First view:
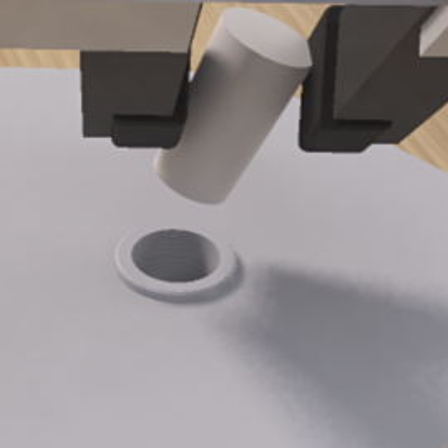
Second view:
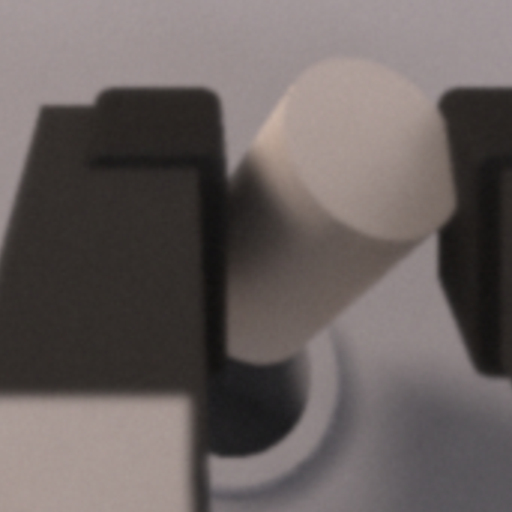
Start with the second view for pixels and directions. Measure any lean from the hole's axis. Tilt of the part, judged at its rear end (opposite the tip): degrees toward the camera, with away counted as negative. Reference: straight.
-4°
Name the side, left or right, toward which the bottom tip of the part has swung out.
left
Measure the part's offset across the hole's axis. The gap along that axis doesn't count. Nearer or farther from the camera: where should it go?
nearer
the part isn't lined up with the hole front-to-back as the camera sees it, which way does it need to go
forward, toward the camera
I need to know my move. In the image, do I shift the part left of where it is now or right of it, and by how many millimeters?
Left of it, 1 mm
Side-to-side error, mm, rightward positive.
1 mm
